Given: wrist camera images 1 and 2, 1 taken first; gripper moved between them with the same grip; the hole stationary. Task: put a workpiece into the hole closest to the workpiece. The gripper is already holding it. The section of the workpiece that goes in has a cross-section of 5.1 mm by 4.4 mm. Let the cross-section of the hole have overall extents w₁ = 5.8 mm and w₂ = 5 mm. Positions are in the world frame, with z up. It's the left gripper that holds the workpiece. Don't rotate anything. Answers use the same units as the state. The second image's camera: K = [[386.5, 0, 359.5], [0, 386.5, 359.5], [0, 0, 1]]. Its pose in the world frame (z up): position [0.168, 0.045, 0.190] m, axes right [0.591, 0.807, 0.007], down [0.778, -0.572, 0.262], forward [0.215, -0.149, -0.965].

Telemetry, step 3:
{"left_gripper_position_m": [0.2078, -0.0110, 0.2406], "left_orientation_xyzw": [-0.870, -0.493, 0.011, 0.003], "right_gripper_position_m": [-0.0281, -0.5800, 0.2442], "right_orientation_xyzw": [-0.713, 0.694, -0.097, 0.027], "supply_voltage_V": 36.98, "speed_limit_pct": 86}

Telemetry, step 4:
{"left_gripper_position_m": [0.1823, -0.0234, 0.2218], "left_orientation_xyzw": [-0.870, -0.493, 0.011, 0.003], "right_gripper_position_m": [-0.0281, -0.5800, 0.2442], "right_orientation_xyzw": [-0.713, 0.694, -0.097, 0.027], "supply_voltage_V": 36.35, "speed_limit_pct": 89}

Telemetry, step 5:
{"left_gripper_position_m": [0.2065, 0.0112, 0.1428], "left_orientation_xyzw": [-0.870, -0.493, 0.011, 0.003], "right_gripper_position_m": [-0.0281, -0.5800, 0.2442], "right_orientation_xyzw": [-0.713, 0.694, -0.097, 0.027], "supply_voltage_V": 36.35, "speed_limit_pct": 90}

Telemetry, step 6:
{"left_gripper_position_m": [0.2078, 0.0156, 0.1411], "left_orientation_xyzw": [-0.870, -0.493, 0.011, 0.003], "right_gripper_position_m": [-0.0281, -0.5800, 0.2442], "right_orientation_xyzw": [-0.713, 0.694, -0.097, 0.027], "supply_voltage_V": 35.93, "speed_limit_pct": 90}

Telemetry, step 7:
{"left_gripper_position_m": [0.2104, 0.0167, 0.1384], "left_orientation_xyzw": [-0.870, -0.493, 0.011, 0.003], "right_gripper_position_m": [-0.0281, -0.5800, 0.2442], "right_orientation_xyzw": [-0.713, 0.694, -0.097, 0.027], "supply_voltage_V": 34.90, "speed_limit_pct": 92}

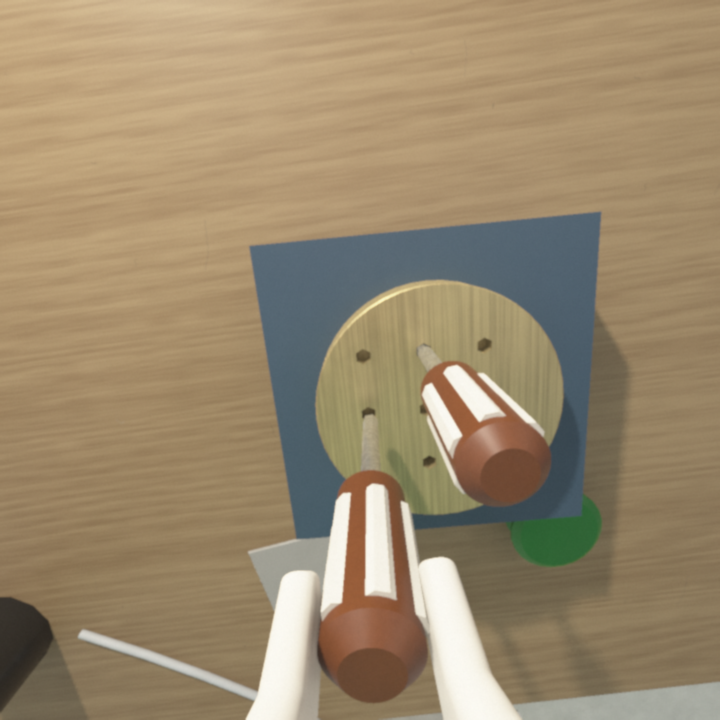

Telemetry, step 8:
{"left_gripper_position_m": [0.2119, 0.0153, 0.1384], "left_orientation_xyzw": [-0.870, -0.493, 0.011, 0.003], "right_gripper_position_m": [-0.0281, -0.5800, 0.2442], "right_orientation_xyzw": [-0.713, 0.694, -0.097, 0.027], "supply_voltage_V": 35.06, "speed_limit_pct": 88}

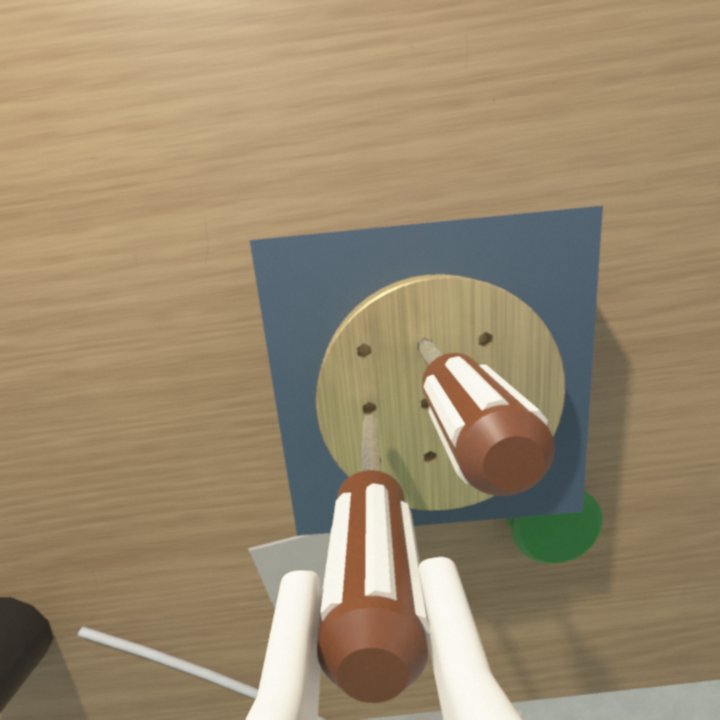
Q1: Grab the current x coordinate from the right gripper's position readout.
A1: -0.0281
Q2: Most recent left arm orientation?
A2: [-0.870, -0.493, 0.011, 0.003]
